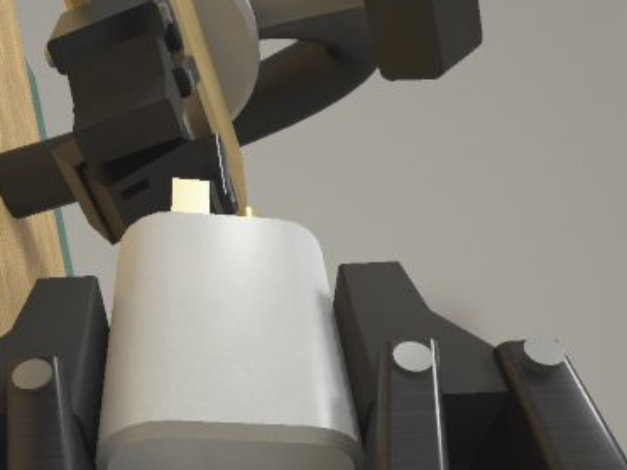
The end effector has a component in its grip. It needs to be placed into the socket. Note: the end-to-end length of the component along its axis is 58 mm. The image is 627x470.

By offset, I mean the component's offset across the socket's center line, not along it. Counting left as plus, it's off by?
4 mm
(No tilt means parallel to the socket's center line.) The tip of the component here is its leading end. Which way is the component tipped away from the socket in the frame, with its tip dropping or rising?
rising
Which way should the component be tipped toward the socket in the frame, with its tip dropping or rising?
dropping
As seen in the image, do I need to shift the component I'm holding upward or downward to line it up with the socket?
downward
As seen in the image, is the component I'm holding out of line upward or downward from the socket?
upward
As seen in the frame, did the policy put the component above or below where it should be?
Above
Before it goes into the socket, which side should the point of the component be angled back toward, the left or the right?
It should be angled back toward the left.
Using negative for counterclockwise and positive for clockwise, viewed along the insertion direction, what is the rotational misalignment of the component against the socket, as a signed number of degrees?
+23°
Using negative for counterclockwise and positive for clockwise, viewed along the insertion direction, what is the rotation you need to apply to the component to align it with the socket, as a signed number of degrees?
-23°
